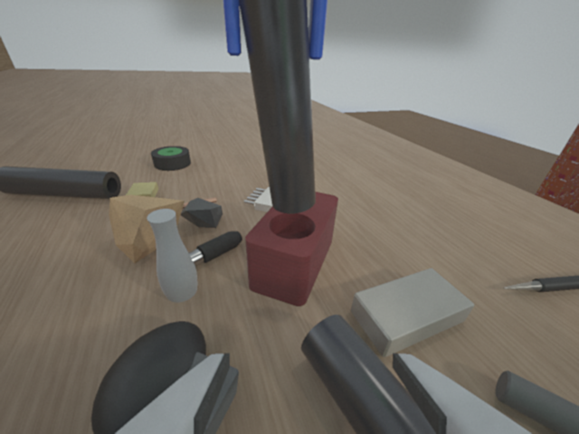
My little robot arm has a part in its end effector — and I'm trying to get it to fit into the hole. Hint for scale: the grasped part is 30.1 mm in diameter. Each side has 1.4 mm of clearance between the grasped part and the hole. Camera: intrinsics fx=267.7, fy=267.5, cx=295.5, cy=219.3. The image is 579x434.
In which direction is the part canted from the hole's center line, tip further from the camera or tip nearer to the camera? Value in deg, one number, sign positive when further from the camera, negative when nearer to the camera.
3
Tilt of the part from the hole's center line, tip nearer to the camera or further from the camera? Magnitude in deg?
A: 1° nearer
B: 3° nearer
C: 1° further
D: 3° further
D
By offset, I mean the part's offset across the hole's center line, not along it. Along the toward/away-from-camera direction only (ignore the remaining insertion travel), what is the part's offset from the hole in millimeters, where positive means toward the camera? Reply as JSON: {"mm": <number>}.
{"mm": -2.4}
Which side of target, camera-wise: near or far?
Far.
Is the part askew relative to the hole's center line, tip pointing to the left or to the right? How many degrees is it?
7° right
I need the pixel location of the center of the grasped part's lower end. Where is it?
x=293, y=200
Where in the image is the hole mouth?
x=292, y=225
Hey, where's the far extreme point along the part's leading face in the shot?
x=294, y=189
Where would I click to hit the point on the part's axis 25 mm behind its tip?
x=290, y=167
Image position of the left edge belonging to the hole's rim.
x=269, y=223
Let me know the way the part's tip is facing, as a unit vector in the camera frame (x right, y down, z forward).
[0.08, 0.80, 0.59]
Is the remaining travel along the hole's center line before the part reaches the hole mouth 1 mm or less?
No
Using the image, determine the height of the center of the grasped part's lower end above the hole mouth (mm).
18.3
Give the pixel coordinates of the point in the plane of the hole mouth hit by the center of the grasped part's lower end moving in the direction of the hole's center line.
x=292, y=223
